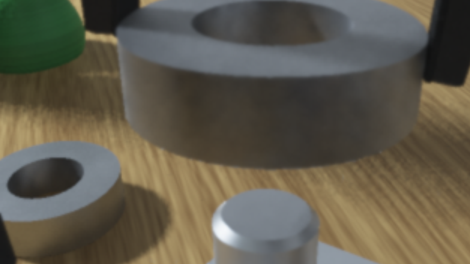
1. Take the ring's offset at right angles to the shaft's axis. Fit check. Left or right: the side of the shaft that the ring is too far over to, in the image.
Right
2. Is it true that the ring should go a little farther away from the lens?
No
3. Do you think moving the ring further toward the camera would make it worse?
No
